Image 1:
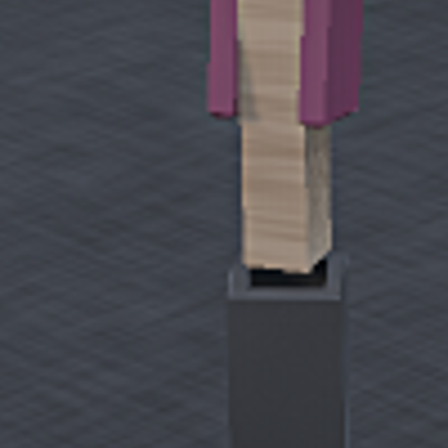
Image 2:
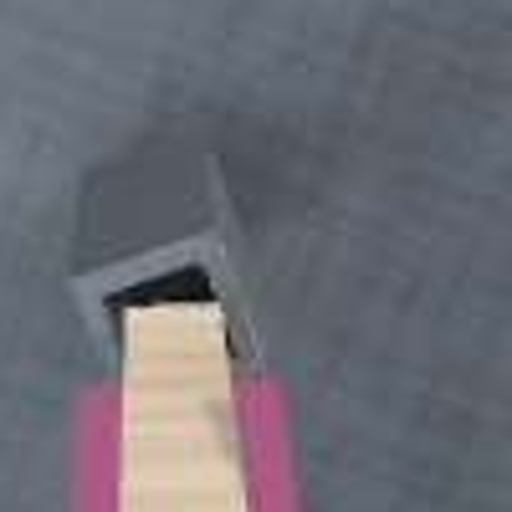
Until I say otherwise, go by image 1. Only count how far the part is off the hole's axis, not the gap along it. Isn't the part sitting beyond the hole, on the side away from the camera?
Yes

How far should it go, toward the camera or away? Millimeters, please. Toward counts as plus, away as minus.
+1.5 mm

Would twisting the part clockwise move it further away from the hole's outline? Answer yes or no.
Yes
